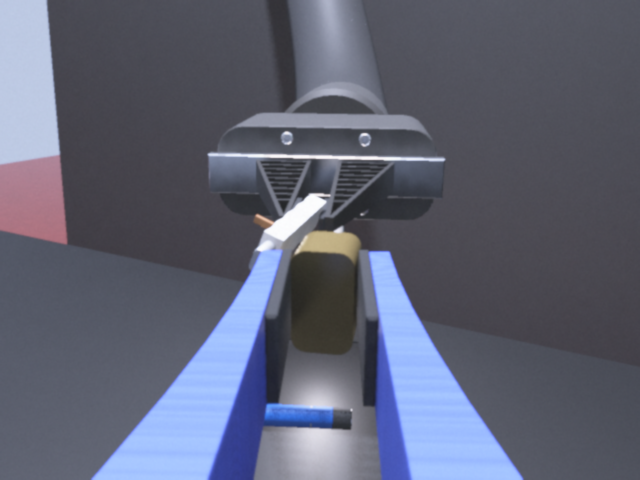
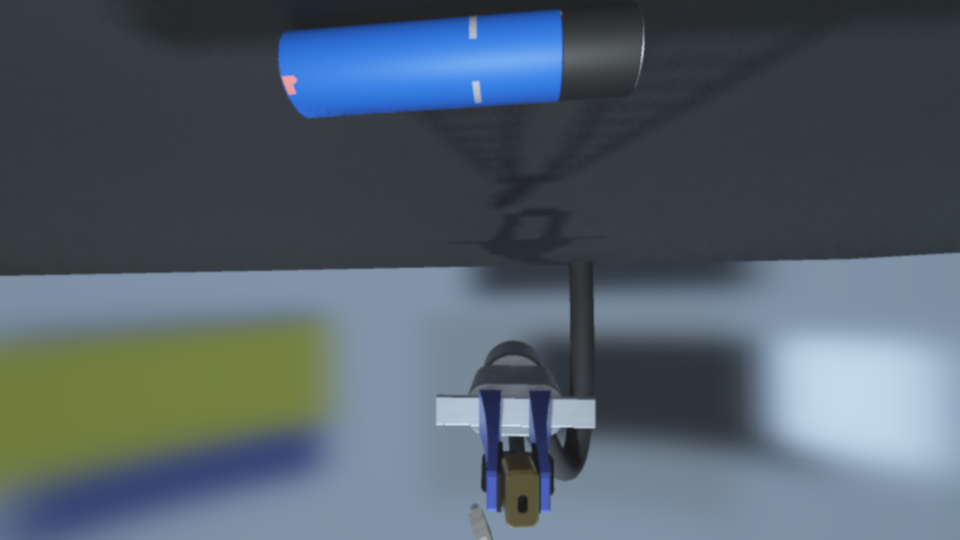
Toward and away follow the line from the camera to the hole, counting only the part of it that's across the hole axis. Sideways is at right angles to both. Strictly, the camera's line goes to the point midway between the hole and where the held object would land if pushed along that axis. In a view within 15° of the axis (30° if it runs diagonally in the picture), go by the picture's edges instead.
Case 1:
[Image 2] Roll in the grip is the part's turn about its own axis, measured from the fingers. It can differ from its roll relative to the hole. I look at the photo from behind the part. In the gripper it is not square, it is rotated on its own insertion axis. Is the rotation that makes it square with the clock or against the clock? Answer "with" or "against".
with
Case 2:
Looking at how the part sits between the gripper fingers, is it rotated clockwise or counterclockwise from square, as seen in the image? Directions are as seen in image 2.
Counterclockwise
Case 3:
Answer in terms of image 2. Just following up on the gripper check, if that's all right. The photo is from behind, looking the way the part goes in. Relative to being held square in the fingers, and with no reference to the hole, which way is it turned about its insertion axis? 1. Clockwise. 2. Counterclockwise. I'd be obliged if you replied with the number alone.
2
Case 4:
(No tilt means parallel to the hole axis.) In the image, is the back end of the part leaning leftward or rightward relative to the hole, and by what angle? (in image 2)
Rightward, 6°
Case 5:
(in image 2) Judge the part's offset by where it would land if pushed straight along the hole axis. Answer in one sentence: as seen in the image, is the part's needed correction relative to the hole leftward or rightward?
Its needed correction is rightward.
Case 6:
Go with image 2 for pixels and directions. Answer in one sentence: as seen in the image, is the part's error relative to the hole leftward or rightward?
Its error is leftward.
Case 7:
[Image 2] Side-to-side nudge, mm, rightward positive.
19.1 mm
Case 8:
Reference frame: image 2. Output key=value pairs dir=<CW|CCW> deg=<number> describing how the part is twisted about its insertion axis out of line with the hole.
dir=CCW deg=22
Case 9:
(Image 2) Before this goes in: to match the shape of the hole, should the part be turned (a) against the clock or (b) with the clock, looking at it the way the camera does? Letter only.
b
